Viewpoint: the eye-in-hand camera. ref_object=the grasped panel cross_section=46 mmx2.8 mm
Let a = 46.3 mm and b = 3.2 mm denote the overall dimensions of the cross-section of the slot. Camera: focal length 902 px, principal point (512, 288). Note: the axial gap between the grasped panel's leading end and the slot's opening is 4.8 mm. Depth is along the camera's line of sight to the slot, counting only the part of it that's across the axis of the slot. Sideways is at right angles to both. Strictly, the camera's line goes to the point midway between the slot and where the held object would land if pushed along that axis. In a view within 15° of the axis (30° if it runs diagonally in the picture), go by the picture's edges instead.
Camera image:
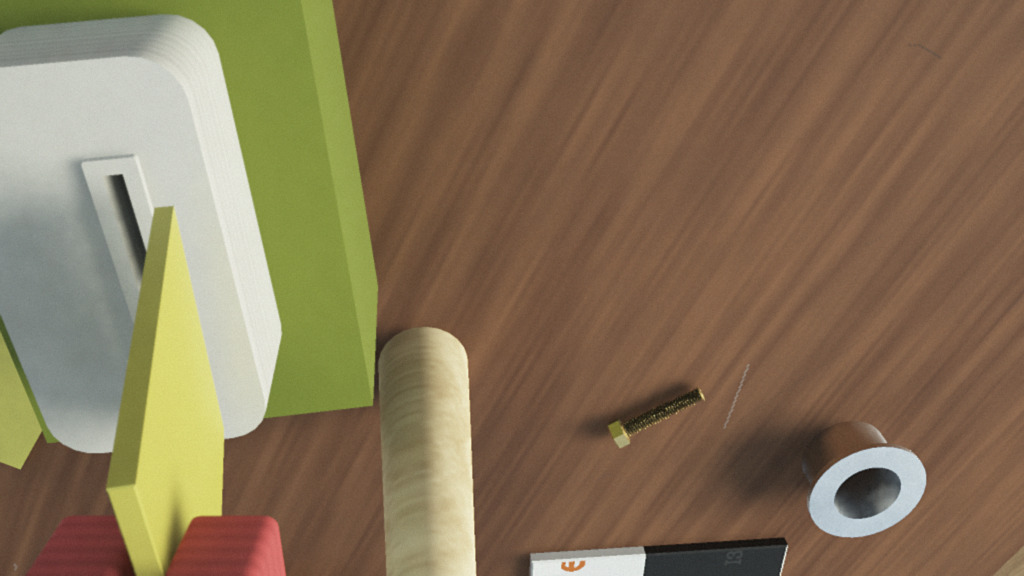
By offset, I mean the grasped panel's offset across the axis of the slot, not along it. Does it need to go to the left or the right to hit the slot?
left
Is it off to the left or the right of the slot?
right
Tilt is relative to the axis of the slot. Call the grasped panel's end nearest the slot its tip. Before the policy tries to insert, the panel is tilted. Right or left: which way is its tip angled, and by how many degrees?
Left, 9 degrees
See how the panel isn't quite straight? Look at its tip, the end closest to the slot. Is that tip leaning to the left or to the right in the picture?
Left
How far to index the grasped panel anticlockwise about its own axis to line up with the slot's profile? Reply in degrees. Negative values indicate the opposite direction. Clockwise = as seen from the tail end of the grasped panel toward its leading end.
4
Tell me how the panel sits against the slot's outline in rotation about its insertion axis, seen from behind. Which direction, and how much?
Clockwise, 4 degrees
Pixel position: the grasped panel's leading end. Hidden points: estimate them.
(192, 327)
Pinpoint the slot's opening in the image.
(152, 302)
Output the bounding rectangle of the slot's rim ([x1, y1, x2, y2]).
[102, 173, 194, 412]
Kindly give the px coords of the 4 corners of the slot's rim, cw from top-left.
(102, 175), (122, 173), (194, 410), (177, 412)
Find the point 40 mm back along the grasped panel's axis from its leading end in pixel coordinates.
(177, 509)
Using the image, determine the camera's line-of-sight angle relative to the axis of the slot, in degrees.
34 degrees
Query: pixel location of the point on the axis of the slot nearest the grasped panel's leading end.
(145, 317)
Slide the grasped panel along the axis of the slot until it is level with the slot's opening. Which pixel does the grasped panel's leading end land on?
(197, 312)
